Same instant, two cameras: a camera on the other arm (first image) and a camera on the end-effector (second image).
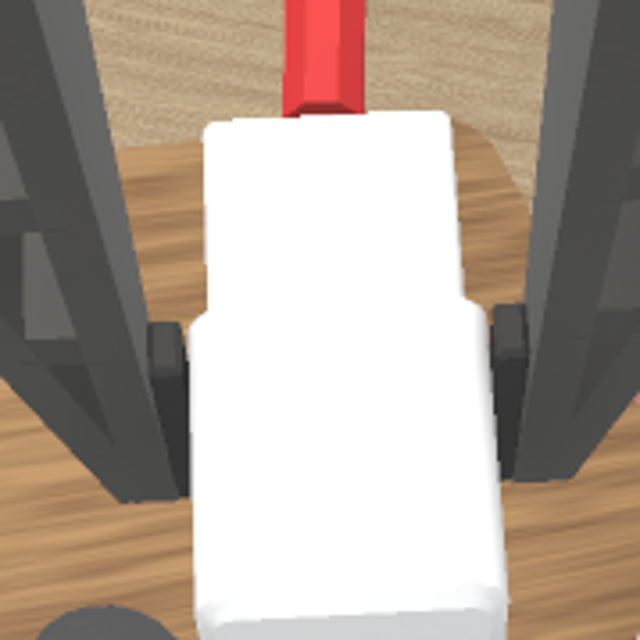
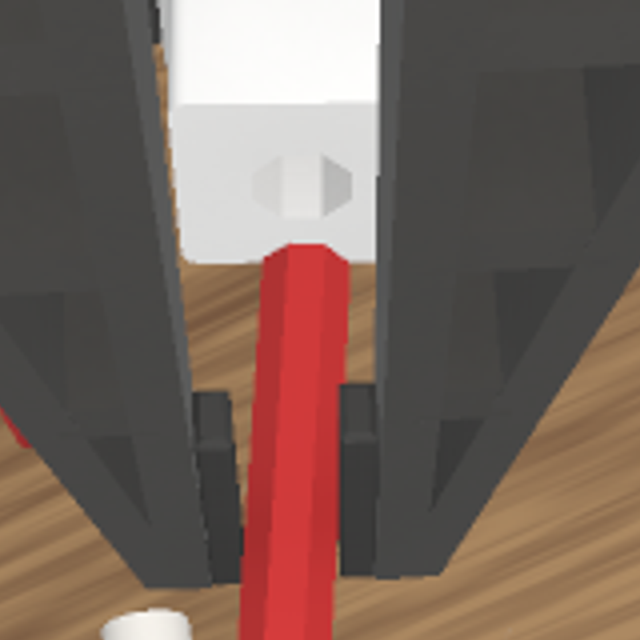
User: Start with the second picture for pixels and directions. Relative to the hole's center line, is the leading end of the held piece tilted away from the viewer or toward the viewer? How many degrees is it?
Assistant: 3.0° away
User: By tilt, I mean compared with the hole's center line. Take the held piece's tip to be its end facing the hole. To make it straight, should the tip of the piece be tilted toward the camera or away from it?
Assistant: The tip should be tilted 3.0° toward the camera.
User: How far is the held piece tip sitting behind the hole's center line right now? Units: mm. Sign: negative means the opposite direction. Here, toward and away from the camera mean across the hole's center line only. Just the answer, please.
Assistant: 0.2
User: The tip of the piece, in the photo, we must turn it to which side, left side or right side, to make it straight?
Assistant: left
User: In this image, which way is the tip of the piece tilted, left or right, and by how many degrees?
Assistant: Right, 3.3 degrees
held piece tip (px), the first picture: (323, 129)
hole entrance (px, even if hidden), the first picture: (330, 199)
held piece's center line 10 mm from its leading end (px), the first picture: (325, 24)
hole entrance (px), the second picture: (302, 187)
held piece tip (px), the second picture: (306, 272)
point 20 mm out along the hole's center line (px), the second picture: (304, 427)
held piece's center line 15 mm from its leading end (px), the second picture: (296, 448)
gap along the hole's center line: 7.1 mm
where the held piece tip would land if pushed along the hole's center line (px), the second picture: (305, 188)
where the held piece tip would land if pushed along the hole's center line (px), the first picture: (327, 201)
